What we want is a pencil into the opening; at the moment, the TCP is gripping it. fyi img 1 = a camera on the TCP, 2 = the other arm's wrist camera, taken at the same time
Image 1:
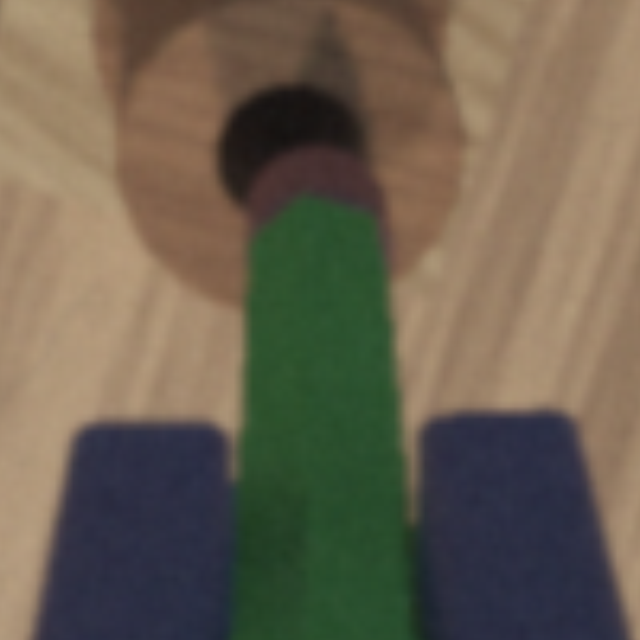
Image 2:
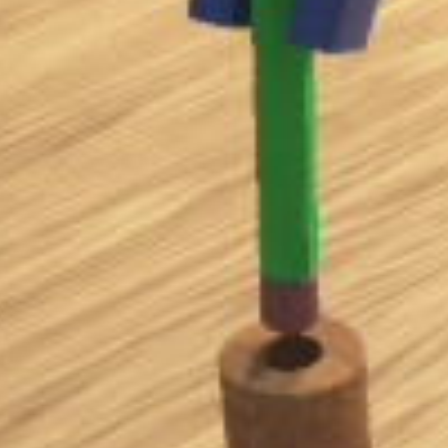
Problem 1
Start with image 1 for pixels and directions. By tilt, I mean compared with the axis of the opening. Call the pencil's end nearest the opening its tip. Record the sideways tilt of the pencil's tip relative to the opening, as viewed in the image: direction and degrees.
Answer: Right, 3°
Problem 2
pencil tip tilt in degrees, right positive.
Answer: 3
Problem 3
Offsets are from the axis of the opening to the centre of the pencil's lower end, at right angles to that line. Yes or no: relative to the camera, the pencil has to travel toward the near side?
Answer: Yes
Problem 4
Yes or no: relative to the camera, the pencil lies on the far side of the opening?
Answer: Yes
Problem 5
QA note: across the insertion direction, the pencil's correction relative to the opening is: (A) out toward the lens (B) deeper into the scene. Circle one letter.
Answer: A
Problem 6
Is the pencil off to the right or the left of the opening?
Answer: It's off to the right.
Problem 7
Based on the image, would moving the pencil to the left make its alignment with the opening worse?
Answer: No
